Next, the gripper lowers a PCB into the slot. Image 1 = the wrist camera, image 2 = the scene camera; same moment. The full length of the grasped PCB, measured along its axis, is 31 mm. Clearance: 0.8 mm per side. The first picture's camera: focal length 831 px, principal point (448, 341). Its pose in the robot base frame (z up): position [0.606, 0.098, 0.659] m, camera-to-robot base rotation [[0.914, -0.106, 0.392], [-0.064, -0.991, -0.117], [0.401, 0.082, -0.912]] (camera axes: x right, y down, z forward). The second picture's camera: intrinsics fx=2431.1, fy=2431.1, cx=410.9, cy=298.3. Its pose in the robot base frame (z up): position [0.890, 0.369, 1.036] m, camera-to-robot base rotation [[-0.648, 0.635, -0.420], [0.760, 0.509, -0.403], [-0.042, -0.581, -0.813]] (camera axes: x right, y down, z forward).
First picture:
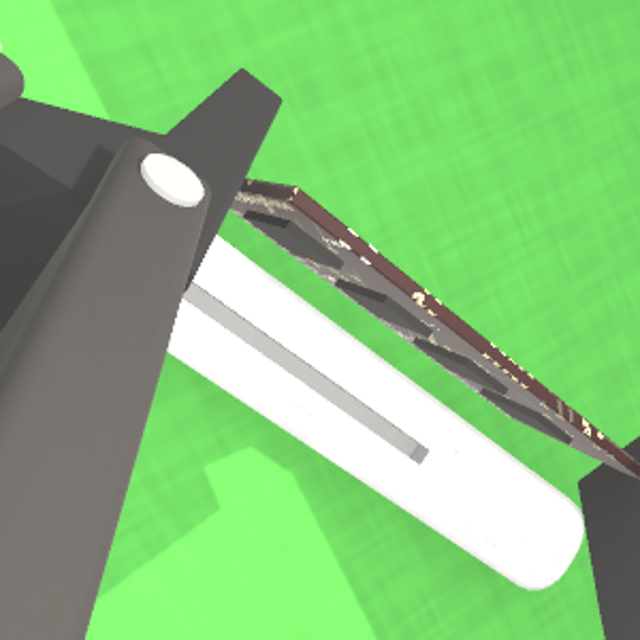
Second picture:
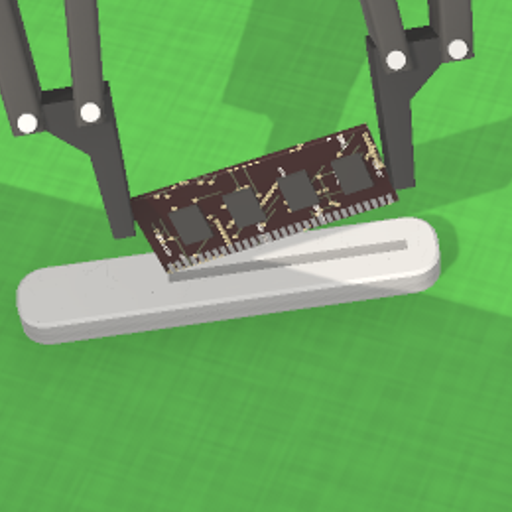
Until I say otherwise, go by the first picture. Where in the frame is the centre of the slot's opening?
(284, 358)
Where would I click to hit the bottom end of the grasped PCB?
(376, 312)
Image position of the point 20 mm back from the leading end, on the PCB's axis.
(453, 342)
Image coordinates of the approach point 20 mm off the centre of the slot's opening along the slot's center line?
(315, 372)
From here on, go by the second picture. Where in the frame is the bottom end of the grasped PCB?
(282, 235)
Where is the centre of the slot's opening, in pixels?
(287, 260)
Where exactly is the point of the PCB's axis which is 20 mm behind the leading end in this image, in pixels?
(258, 189)
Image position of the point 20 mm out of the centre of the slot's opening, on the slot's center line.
(281, 214)
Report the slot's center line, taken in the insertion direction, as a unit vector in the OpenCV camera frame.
[0.04, 0.58, 0.81]
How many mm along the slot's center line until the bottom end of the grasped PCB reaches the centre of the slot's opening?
26.2 mm
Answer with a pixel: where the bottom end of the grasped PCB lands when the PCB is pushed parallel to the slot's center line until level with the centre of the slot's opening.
(291, 296)
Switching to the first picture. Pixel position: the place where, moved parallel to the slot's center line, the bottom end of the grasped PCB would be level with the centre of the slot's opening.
(326, 304)
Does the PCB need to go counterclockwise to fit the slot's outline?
No
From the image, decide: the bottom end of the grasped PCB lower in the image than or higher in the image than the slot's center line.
higher
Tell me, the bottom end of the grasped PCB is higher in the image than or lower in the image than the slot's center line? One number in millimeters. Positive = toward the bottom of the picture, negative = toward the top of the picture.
-8.8
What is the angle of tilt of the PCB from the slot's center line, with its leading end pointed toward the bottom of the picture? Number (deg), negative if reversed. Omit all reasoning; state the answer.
-8
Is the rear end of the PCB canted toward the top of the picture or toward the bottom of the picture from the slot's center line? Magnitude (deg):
down, 8 degrees
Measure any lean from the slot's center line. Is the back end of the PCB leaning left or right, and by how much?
Right, 9°
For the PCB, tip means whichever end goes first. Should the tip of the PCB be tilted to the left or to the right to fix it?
The tip should be tilted to the right.
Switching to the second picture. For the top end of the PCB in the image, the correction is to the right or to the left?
right
